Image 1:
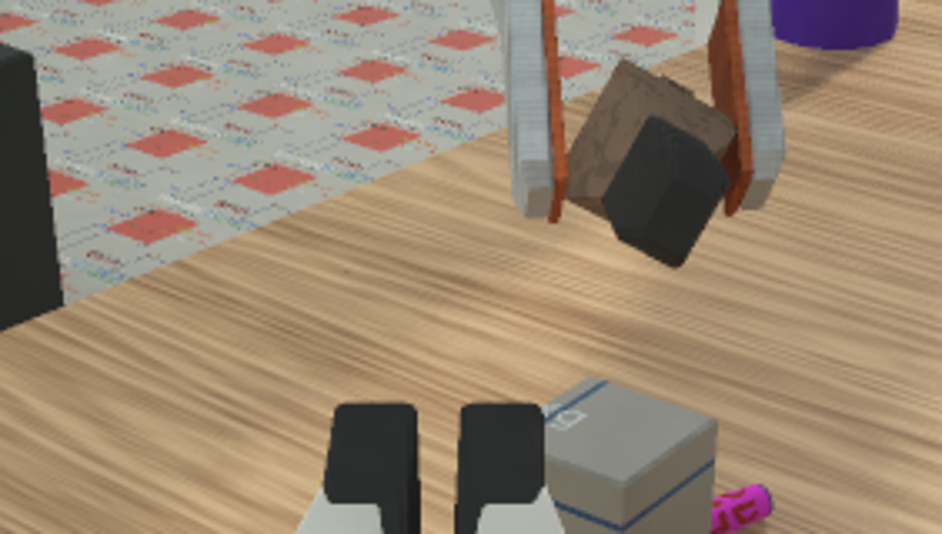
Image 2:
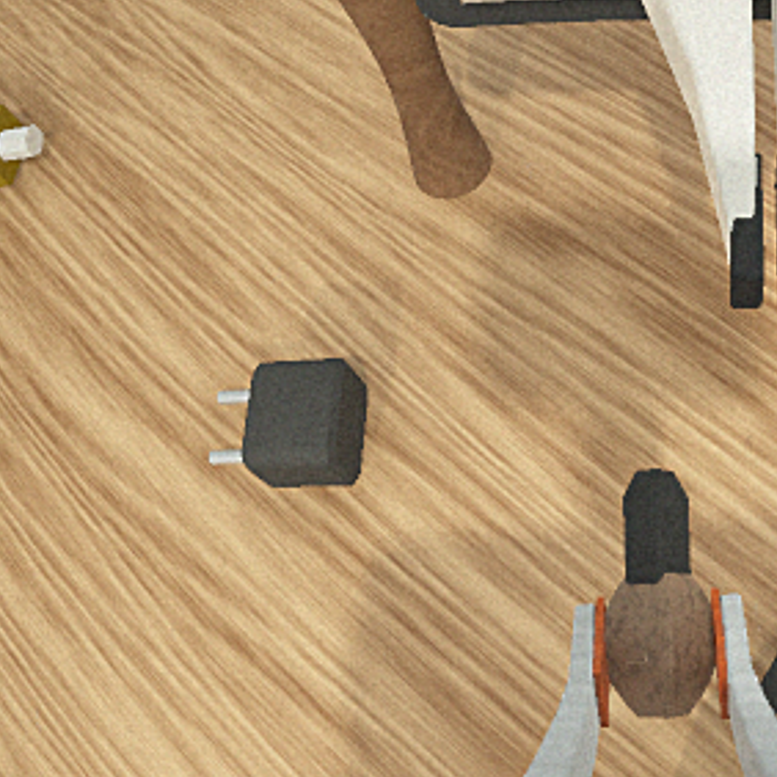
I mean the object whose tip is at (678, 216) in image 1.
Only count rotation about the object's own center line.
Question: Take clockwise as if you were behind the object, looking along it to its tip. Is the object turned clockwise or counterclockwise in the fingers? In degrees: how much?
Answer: Counterclockwise, 30 degrees

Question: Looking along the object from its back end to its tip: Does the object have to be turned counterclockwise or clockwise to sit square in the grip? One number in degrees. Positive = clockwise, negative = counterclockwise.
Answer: 30

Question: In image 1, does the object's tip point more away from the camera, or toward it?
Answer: Toward

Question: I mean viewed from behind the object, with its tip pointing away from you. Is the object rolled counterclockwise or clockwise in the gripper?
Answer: Counterclockwise

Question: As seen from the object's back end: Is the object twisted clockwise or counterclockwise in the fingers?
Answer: Counterclockwise
